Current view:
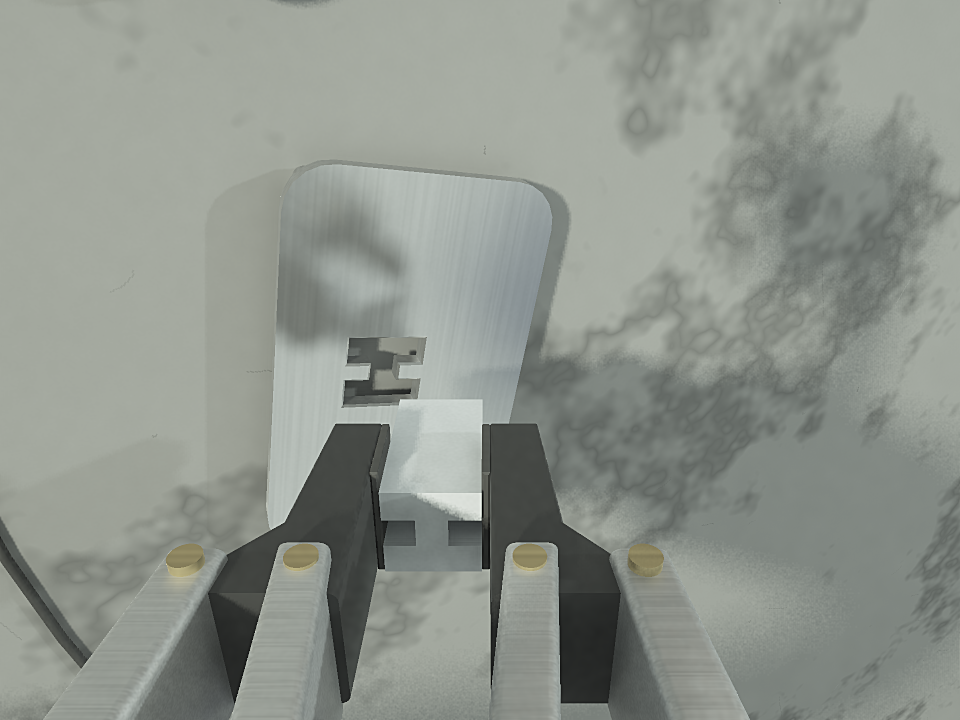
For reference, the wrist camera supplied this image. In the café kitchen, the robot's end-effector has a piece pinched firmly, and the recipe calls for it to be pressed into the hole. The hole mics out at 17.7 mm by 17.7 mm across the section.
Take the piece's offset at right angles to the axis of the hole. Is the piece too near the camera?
No
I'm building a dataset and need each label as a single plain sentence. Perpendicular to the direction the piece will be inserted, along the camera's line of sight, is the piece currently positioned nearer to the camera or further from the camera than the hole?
It is positioned further from the camera.
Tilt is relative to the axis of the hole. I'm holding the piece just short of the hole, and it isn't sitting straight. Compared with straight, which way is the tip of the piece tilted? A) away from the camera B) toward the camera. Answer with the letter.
A
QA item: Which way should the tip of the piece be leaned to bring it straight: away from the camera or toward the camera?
The tip should be leaned 11° toward the camera.
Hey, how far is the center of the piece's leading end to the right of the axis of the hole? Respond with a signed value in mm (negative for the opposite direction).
+5.2
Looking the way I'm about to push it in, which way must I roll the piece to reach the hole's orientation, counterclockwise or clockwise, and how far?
Clockwise, 10°.
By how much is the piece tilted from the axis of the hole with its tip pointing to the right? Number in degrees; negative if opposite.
+18
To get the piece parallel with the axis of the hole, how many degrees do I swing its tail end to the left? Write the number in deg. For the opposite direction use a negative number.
-18
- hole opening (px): (383, 372)
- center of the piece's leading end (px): (442, 434)
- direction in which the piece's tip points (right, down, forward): [0.00, -0.44, 0.90]
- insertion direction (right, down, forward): [-0.36, -0.46, 0.81]
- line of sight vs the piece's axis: 33 deg
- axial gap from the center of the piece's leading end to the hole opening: 26.8 mm
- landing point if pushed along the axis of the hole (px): (408, 372)
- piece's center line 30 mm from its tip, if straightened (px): (495, 531)
